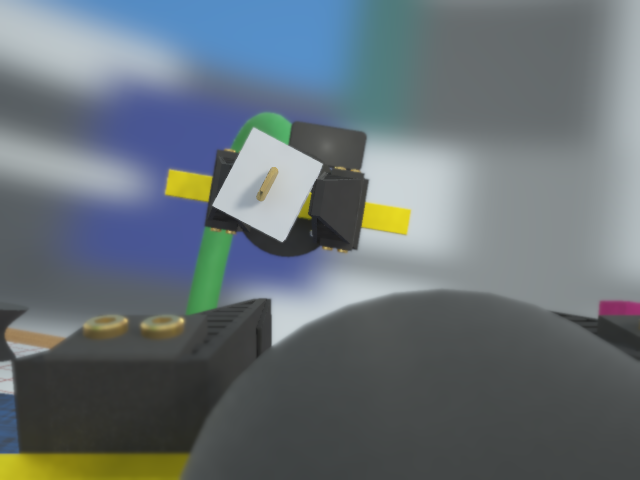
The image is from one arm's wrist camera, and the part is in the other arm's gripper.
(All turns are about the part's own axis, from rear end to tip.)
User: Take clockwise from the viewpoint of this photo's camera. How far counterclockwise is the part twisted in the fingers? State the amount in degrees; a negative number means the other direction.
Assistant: -18

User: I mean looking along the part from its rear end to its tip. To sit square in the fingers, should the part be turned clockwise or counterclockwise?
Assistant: Clockwise

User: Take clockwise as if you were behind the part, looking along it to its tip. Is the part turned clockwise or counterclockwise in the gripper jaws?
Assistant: Counterclockwise
